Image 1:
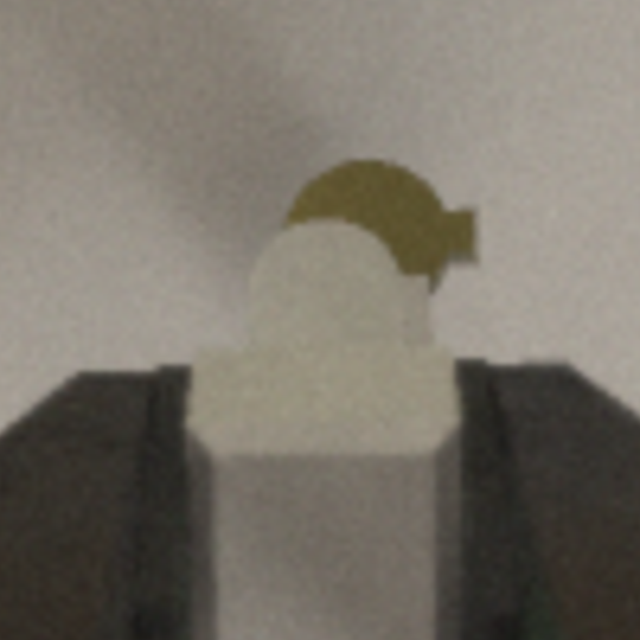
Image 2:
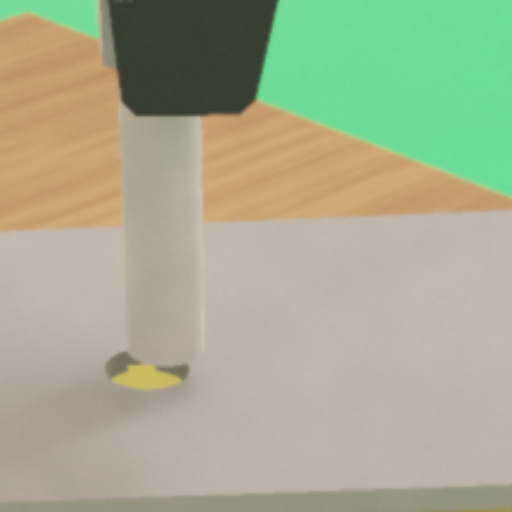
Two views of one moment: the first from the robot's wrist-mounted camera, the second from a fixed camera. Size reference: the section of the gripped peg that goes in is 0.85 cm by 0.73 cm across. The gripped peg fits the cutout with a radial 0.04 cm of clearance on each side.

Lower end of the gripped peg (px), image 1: [326, 295]
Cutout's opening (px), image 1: [367, 242]
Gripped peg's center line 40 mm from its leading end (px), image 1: [325, 527]
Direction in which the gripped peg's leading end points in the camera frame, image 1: [-0.01, -0.26, 0.97]
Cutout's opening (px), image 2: [146, 368]
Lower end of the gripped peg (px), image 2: [166, 347]
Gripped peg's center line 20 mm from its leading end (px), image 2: [160, 156]
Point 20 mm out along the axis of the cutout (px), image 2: [148, 180]
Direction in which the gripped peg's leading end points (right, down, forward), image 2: [0.10, 0.90, 0.43]
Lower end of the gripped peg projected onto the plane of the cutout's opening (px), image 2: [165, 378]
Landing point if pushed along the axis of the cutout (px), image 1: [325, 277]

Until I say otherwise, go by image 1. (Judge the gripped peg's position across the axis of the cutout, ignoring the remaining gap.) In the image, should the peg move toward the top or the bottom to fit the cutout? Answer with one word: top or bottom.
top

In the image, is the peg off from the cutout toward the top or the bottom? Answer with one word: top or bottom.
bottom

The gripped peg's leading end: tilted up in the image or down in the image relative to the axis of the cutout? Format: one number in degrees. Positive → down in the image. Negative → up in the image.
2

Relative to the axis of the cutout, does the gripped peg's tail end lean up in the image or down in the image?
Up

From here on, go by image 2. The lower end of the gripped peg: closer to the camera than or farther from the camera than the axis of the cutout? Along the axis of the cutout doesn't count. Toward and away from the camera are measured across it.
Closer

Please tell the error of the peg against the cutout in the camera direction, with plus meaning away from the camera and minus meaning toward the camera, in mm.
-1.9 mm
